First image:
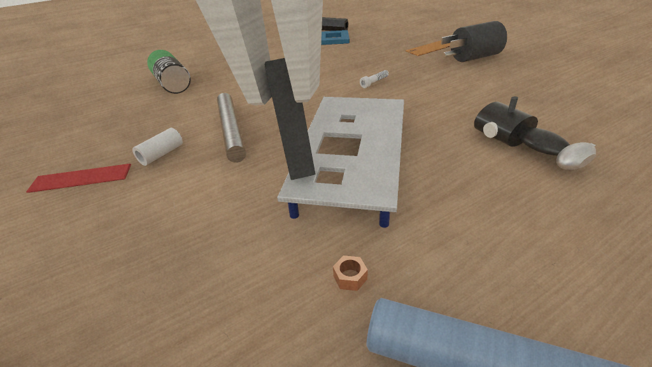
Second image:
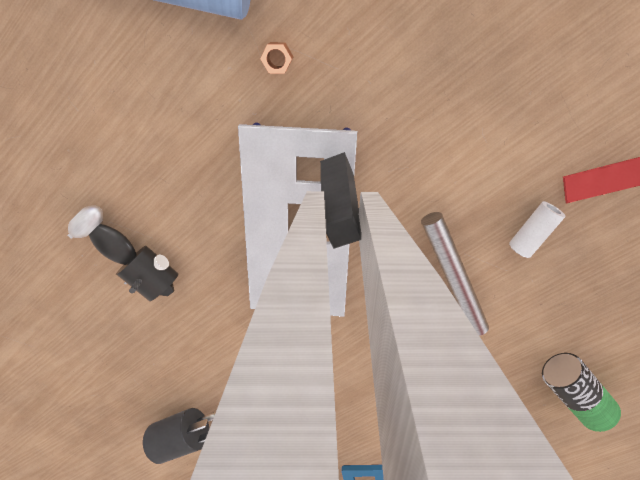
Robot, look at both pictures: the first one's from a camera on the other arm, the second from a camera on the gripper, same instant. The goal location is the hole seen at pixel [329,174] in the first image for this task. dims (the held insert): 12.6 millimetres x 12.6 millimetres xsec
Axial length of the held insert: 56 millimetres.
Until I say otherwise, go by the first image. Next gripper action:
Swing the held insert's rear end 5° to the right and 6° nearer to the camera, pivoting on its tip. Twist it 23° clockwise, as seen from its rear end. Shift the held insert 14.5 mm to the right and 1.0 mm further from the camera. Then slide it straight in.
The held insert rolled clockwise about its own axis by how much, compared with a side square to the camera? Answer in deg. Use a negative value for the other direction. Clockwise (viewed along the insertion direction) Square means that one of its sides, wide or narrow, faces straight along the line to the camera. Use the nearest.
-3
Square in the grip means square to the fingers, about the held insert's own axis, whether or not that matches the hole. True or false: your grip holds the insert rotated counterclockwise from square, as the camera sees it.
True
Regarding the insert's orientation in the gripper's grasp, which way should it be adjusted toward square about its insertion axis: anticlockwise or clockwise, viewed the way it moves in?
Clockwise
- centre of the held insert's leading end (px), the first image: [301, 172]
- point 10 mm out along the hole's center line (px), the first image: [329, 158]
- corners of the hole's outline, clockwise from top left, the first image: [319, 166], [345, 168], [341, 184], [313, 181]
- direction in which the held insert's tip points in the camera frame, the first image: [0.14, 0.84, 0.53]
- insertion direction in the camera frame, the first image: [0.05, 0.79, 0.61]
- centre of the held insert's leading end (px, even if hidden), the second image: [337, 166]
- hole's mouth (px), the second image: [309, 170]
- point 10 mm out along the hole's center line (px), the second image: [307, 179]
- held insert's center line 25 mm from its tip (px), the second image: [339, 192]
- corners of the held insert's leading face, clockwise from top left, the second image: [322, 161], [343, 153], [351, 172], [330, 179]
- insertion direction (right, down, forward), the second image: [0.09, -0.51, 0.86]
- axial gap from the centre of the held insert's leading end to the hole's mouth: 3.9 mm
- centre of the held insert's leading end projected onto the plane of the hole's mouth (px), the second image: [337, 163]
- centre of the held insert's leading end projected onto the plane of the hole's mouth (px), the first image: [302, 178]
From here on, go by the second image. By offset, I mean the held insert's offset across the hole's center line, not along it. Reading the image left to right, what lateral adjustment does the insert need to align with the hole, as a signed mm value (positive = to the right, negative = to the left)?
-12.7 mm
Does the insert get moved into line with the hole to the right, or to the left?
left
